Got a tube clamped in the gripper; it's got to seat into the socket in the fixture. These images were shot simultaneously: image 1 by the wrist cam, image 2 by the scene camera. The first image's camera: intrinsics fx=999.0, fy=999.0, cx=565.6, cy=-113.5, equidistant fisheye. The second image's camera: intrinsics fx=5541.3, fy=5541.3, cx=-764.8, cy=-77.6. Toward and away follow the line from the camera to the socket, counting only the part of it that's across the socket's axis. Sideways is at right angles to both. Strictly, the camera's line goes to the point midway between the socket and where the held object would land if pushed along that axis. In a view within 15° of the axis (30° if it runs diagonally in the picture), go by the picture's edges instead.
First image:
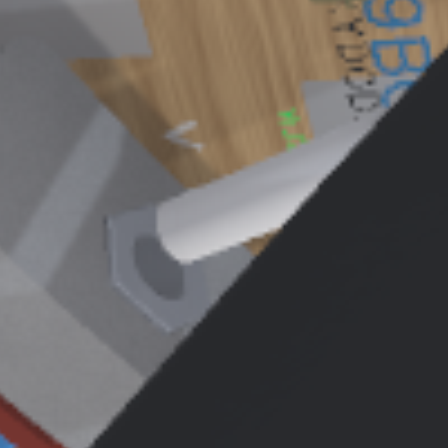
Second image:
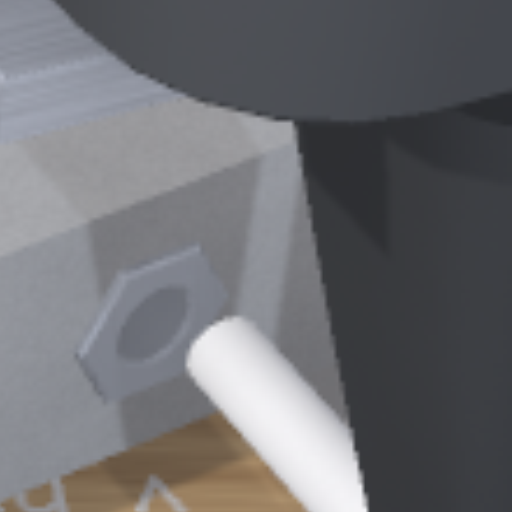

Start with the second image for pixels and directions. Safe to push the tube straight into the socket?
Not yet. Tilt the tube's back end 6 degrees up in the image and 5 degrees farther from the camera, pivoting on its tip. Shift the tube 2.4 mm down in the image and 1.6 mm closer to the camera. Then slide it straight in.
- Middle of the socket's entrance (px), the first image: (162, 265)
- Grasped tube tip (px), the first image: (177, 231)
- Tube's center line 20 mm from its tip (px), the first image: (316, 175)
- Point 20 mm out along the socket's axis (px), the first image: (278, 196)
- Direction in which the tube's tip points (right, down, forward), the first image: [-0.89, 0.43, 0.12]
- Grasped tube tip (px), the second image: (222, 350)
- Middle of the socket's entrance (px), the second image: (156, 327)
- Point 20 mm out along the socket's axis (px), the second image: (297, 449)
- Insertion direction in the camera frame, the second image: [-0.52, -0.50, 0.69]
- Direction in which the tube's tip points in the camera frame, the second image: [-0.39, -0.53, 0.75]
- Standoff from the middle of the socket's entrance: 6.1 mm
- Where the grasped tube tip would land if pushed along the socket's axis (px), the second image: (180, 314)
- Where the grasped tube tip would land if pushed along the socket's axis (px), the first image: (144, 251)
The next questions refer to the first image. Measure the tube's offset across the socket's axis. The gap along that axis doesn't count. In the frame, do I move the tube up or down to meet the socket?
down
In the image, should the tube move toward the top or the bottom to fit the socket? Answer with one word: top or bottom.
bottom
